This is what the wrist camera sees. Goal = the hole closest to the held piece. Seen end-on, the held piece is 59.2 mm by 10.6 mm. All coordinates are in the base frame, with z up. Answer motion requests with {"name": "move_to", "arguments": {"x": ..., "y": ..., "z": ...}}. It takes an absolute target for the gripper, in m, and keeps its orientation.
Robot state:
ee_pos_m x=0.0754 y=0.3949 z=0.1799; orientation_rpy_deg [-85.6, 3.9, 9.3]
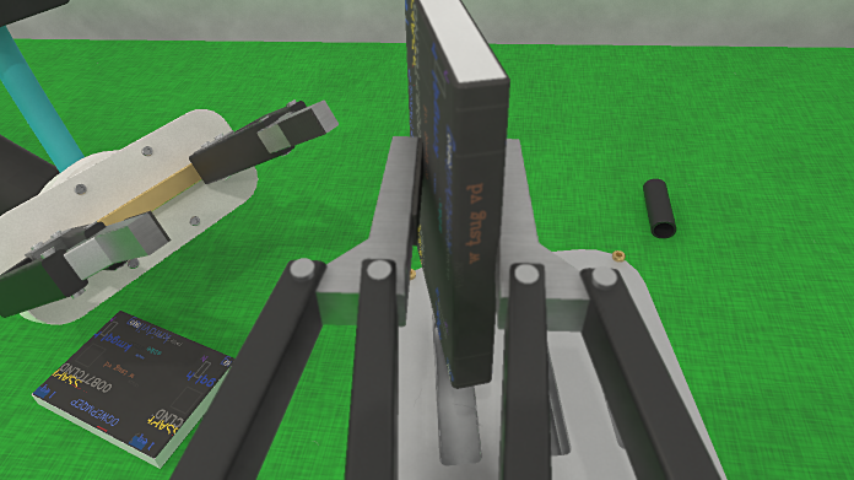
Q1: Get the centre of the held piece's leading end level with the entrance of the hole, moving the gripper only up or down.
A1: {"name": "move_to", "arguments": {"x": 0.0754, "y": 0.3949, "z": 0.1559}}
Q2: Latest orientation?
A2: [-85.6, 3.9, 9.3]
